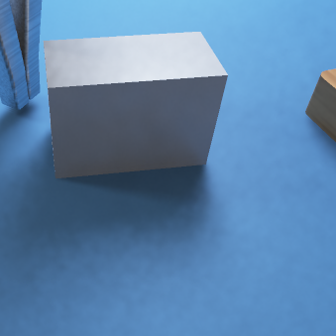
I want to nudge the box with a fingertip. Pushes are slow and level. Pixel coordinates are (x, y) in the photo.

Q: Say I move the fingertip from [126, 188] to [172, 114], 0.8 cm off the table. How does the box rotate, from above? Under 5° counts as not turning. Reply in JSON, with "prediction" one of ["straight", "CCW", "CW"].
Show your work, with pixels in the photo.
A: In the photo, it goes mostly up.
The center of mass is at [127, 105]. Projected to the push's height, it's at [126, 132].
The push's line passes right of the center of mass.
Pushing up, right of the center of mass, turns it counterclockwise.
Answer: {"prediction": "CCW"}
